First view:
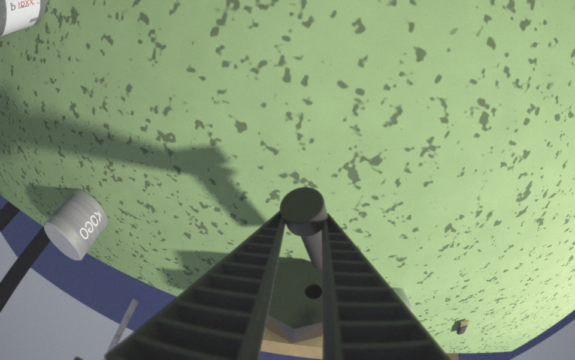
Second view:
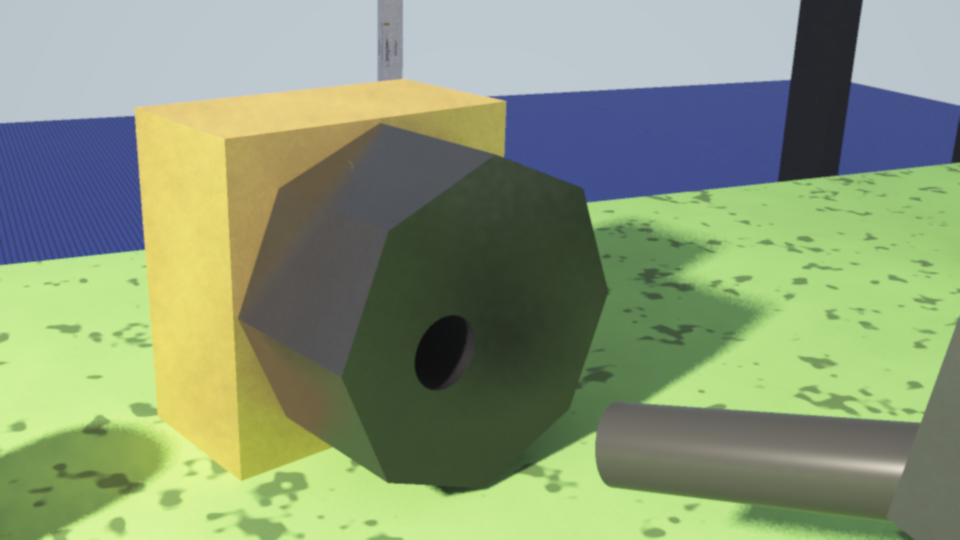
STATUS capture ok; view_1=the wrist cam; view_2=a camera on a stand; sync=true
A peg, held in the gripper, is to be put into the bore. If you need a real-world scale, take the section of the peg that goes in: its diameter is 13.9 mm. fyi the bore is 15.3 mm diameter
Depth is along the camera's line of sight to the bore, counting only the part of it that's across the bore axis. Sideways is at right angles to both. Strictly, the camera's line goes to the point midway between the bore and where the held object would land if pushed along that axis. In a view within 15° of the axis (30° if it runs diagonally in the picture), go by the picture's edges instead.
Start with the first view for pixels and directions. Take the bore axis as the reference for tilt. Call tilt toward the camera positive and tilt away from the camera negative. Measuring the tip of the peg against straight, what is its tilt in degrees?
-14°

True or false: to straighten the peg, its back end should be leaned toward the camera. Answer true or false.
false

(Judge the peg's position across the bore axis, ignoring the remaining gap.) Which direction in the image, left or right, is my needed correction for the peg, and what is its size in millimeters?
Left, 1.7 mm

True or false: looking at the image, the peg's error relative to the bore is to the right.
True

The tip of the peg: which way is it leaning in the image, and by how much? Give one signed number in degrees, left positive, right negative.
-12°

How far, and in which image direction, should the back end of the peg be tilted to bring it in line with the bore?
12° to the right

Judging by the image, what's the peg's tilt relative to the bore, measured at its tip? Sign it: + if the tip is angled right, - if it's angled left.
12°
